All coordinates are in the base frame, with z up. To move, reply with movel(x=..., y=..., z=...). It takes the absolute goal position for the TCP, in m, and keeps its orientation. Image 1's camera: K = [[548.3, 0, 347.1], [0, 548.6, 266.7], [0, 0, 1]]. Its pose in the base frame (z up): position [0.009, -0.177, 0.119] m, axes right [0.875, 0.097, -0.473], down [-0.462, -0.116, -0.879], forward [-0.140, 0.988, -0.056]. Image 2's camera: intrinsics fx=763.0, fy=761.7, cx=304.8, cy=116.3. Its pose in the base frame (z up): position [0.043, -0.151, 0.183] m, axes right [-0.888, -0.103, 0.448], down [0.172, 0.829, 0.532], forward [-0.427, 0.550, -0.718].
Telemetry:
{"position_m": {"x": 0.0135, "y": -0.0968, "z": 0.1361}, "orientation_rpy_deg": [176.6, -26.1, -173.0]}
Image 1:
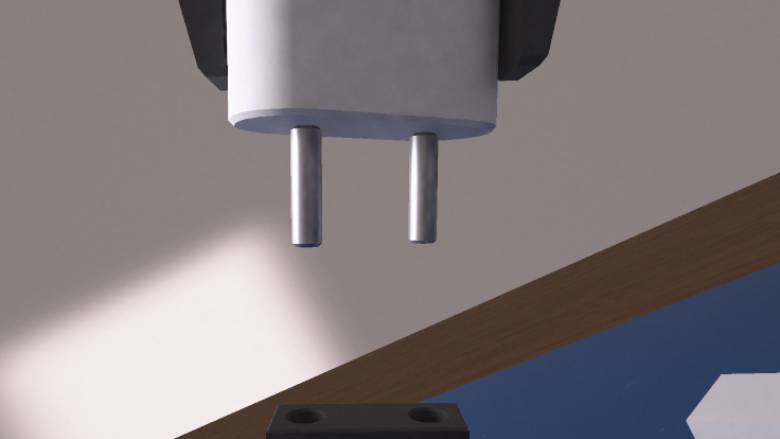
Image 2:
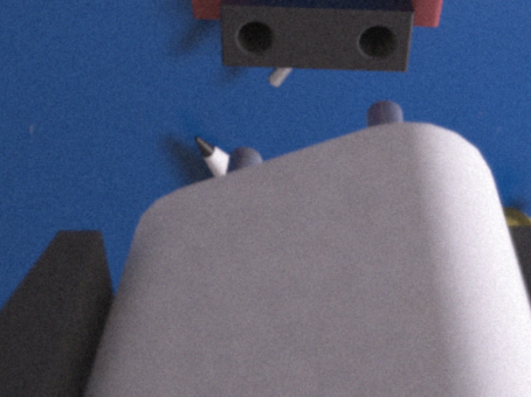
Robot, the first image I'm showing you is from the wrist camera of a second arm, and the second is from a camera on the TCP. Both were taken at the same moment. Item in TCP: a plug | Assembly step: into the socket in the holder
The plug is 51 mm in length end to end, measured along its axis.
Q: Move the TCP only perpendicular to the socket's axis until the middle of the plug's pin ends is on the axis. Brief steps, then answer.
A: Now at {"x": 0.0135, "y": -0.0968, "z": 0.1361}
Move by {"x": -0.0005, "y": 0.0004, "z": 0.0002}
x: 0.0135 - 0.0005 = 0.0130
y: -0.0968 + 0.0004 = -0.0964
z: 0.1361 + 0.0002 = 0.1363
Answer: movel(x=0.0130, y=-0.0964, z=0.1363)

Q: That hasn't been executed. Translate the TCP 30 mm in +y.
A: movel(x=0.0135, y=-0.0668, z=0.1361)
